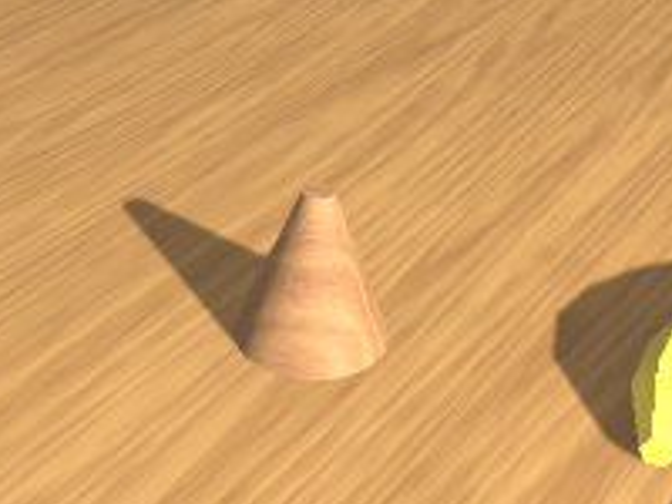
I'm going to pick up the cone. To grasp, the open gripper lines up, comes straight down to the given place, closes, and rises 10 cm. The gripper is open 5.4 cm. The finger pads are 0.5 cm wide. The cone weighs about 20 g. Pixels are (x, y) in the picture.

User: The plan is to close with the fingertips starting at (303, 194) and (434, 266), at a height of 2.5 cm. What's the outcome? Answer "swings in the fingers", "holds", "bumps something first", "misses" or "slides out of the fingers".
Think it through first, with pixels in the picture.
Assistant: Way in: clear.
Between the pads: nothing. They close 0.9 cm to the side of it.
Answer: misses
